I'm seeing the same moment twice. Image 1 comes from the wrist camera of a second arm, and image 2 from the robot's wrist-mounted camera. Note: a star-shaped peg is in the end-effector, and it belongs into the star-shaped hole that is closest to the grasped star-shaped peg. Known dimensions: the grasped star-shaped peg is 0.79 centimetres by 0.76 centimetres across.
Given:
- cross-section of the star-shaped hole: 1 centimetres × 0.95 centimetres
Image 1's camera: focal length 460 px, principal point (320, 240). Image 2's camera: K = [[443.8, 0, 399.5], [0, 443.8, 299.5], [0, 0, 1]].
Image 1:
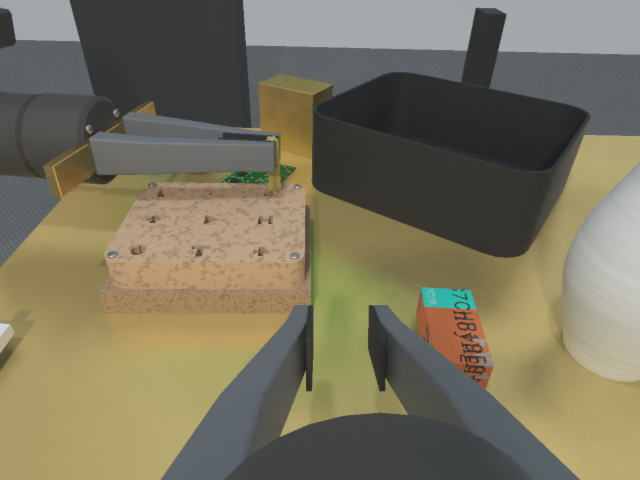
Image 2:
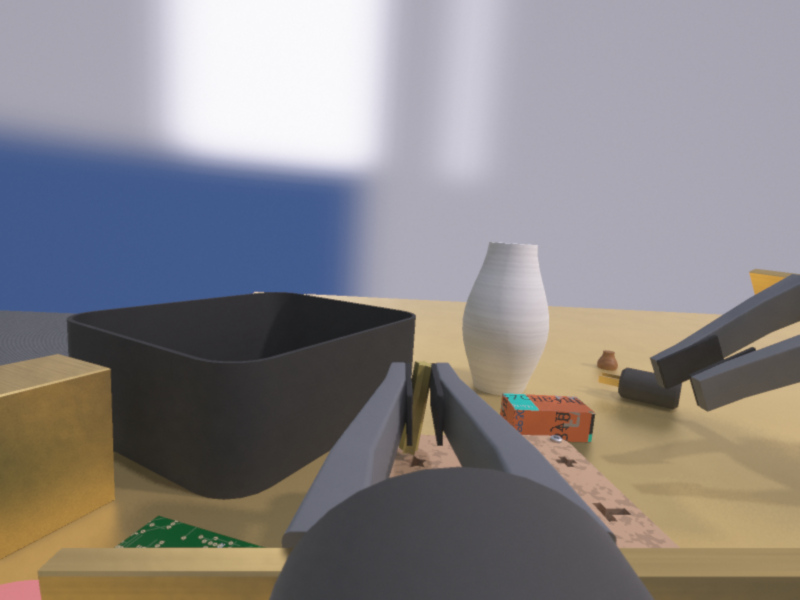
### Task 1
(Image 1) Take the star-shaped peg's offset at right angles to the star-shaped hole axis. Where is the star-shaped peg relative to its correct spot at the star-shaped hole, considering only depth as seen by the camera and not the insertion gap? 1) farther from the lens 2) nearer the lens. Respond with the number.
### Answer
1

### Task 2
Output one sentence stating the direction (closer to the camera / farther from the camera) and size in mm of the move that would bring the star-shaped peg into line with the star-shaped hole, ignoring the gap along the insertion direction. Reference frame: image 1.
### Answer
Move it 2 mm closer to the camera.

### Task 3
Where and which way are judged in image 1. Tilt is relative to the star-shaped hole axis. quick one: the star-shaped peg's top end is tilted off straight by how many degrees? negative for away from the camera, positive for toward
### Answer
+6.1°

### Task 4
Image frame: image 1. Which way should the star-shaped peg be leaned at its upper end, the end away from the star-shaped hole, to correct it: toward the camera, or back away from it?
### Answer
Back away from it

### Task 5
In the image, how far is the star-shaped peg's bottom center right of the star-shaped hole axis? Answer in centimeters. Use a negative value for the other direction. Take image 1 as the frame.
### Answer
0.4

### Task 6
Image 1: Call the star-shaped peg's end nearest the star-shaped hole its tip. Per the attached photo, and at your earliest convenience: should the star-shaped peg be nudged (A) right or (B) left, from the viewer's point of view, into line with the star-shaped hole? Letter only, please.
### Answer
B

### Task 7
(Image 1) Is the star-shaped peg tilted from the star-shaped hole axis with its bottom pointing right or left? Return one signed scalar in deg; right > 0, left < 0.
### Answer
1.2

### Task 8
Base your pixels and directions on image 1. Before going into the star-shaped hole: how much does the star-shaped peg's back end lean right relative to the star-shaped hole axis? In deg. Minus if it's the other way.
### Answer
-1.2
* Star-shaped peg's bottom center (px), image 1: (274, 188)
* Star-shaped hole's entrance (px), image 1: (269, 193)
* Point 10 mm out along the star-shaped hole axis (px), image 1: (268, 180)
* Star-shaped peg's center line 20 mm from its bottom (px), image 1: (273, 162)
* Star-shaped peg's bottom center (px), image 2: (408, 450)
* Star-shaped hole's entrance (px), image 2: (415, 462)
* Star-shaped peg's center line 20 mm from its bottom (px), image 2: (416, 404)
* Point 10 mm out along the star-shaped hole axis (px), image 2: (417, 438)
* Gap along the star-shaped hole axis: 0.3 cm
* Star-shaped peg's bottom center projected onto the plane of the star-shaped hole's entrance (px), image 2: (407, 457)
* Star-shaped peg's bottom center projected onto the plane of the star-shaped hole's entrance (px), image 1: (275, 191)
